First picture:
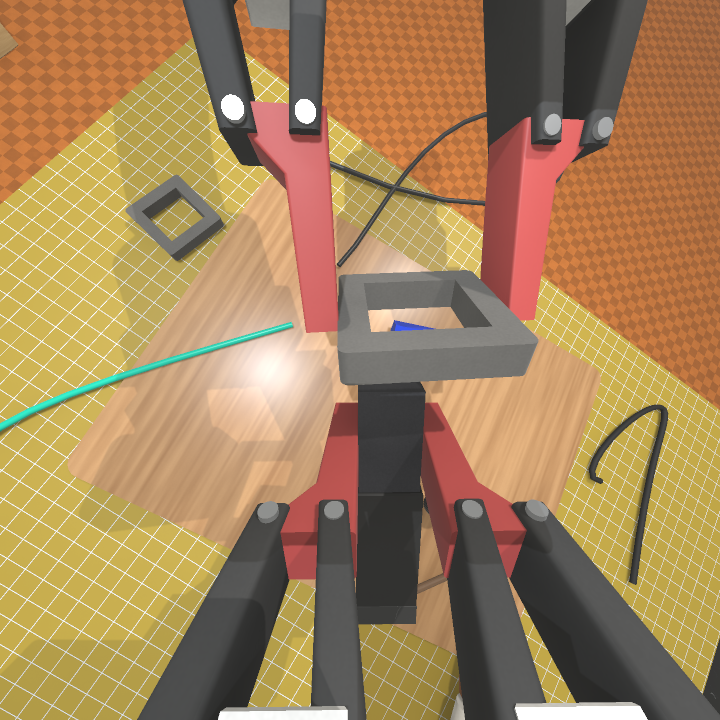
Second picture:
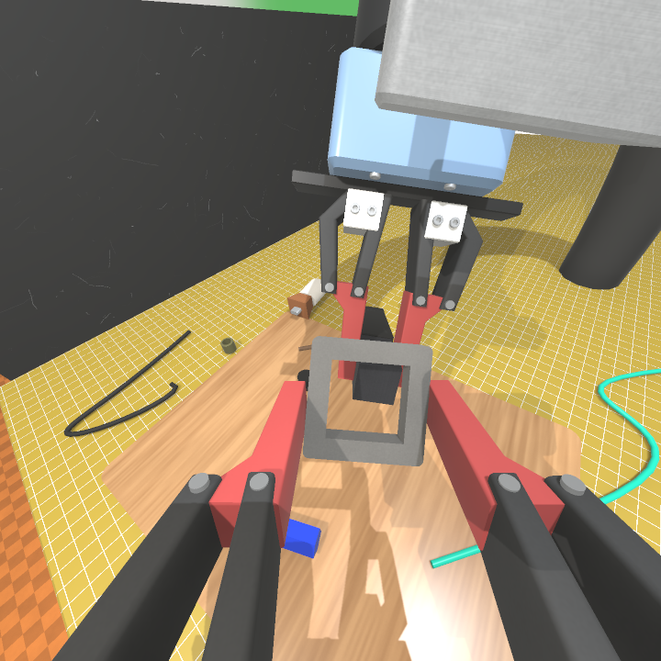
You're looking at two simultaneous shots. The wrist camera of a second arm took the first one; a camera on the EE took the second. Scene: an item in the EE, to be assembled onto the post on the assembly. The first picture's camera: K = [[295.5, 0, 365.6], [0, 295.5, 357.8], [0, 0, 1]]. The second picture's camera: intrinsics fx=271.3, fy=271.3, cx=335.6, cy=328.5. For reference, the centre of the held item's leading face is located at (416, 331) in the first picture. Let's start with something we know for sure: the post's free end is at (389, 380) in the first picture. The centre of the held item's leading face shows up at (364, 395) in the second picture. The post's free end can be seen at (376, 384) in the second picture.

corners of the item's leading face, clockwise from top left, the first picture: (340, 300), (465, 295), (529, 376), (340, 386)
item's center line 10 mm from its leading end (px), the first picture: (419, 302)
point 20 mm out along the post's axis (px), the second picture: (380, 409)
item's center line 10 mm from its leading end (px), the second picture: (367, 401)
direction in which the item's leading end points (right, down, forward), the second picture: [-0.02, -0.01, 1.00]
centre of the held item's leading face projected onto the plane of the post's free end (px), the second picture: (363, 373)
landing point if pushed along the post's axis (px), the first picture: (413, 385)
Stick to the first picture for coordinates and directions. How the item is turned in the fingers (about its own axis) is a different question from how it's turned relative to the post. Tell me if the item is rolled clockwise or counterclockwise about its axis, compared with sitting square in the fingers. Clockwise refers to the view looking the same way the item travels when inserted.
clockwise
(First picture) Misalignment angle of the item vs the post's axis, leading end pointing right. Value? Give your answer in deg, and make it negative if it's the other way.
-2
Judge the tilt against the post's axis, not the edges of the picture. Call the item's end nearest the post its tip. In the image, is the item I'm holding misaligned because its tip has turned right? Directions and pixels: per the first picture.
No
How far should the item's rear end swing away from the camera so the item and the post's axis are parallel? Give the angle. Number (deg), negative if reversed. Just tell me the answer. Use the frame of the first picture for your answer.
21
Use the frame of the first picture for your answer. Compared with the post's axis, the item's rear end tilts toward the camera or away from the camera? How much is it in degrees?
21 degrees toward
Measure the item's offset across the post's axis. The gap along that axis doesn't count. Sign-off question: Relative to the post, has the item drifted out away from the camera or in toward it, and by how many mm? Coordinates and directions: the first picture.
In toward the camera, 4.0 mm
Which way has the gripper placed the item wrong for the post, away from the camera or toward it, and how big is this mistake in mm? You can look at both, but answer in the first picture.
Toward the camera, 4.0 mm.
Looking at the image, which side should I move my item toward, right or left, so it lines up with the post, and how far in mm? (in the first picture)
Left, 8.5 mm
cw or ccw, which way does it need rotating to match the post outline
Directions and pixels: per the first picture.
cw
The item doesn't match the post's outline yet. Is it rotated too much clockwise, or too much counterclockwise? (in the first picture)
It's rotated too much counterclockwise.
